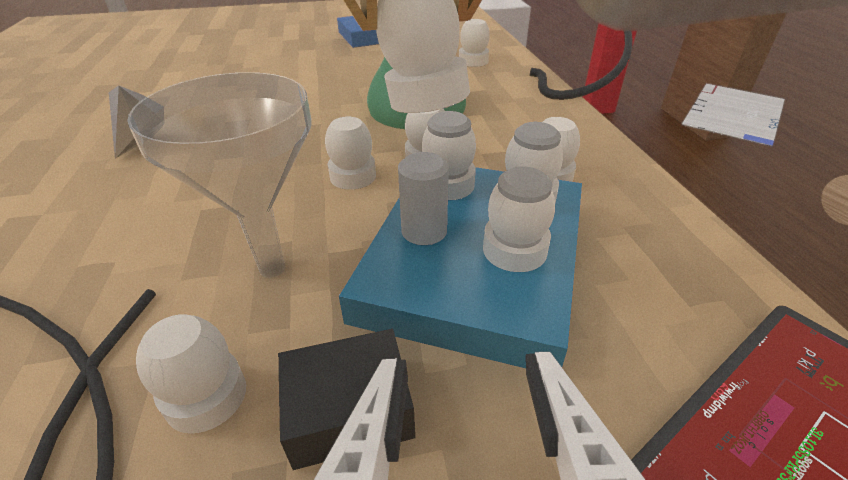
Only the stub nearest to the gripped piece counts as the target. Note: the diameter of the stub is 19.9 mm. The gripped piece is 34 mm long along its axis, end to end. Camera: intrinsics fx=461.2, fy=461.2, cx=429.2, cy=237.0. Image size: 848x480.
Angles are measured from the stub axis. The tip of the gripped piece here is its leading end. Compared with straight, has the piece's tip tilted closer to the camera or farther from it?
Closer to the camera.
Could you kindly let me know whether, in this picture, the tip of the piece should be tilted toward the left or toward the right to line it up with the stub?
The tip should be tilted toward the left.
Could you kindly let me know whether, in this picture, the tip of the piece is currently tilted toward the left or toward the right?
The tip is tilted toward the right.
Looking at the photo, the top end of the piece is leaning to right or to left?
left
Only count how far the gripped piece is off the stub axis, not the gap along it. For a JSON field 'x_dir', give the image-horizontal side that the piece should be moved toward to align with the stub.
left
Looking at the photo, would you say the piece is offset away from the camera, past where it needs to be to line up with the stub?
No
